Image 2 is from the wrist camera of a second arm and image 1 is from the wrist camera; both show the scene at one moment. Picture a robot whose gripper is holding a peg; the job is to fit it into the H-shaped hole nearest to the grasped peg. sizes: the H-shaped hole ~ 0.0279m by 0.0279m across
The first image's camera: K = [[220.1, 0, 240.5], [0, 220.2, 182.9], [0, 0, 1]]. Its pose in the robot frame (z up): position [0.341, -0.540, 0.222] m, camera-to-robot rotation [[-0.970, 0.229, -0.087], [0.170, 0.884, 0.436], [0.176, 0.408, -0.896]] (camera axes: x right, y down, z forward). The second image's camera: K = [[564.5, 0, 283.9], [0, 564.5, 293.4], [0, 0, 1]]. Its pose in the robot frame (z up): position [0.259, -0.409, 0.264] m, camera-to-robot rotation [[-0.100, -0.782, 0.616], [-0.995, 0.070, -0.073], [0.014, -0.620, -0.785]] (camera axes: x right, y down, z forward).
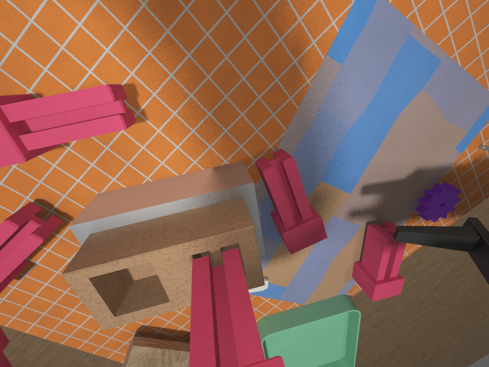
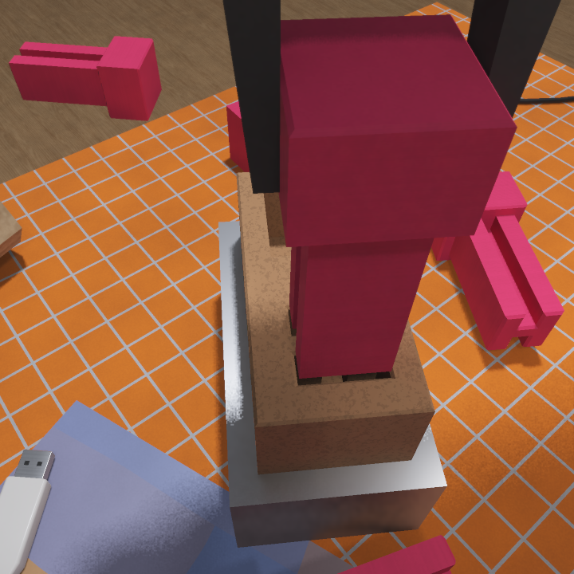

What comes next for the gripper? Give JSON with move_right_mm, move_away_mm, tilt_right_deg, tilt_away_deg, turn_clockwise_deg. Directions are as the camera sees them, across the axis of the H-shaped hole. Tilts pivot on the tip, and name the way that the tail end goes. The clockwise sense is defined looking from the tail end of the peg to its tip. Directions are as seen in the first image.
{"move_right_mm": 0.0, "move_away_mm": 0.0, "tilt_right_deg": 0, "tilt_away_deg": 0, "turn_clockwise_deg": 0}
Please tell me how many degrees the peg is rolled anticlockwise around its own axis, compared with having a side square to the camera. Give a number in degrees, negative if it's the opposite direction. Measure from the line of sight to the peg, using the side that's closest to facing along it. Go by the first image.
7
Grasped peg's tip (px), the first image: (220, 268)
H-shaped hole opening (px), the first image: (219, 267)
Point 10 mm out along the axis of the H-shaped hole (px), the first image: (221, 280)
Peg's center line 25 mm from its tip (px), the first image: (224, 305)
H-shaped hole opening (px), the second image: (337, 340)
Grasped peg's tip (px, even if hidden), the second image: (337, 338)
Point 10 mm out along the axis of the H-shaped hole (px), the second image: (340, 321)
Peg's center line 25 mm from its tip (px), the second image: (345, 287)
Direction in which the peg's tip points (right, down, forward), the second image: [-0.02, 0.62, 0.79]
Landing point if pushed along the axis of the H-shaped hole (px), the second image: (337, 340)
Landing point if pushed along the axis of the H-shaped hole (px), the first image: (219, 267)
